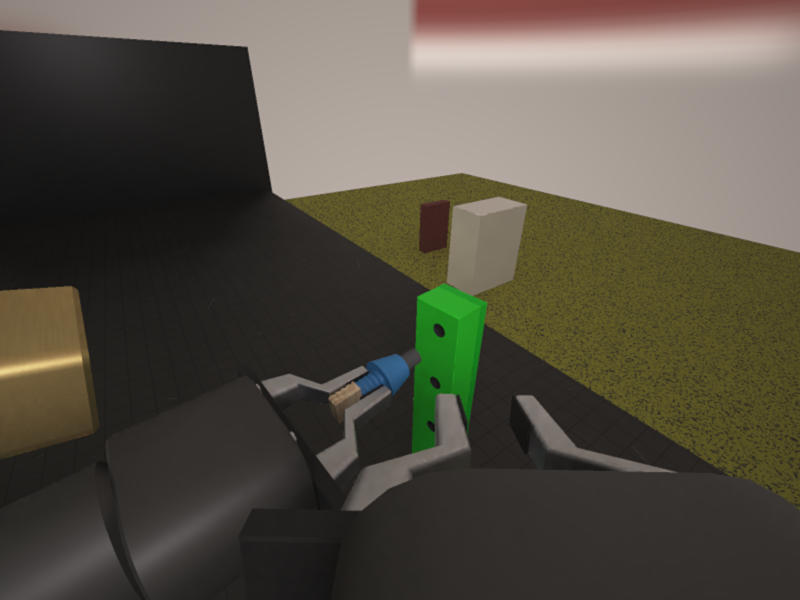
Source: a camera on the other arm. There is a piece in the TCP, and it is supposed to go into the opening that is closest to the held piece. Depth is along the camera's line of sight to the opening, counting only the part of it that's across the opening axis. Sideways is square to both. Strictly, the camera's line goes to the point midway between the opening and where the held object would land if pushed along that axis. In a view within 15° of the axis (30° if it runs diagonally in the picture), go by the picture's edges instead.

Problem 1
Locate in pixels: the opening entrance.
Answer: (439, 330)
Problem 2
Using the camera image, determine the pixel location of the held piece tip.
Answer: (416, 355)
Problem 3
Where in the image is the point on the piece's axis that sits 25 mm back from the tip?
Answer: (381, 378)
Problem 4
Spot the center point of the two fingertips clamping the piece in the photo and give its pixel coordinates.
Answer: (375, 384)
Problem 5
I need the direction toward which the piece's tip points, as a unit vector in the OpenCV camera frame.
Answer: [0.75, -0.41, 0.51]
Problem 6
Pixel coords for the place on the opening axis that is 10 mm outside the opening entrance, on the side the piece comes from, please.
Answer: (427, 337)
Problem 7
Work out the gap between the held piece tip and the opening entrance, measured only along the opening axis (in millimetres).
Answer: 25 mm
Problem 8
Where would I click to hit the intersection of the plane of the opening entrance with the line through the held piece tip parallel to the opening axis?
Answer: (445, 337)
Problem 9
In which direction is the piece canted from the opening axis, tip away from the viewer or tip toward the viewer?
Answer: toward
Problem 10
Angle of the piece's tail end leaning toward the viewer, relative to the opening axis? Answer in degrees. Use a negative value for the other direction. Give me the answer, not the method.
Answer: -6
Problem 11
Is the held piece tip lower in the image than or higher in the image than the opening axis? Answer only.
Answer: lower
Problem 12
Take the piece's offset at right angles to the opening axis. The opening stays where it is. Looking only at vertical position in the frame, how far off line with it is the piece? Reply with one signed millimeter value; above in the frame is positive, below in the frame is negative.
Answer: -5 mm
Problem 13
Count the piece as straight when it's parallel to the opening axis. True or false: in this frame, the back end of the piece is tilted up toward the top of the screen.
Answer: False
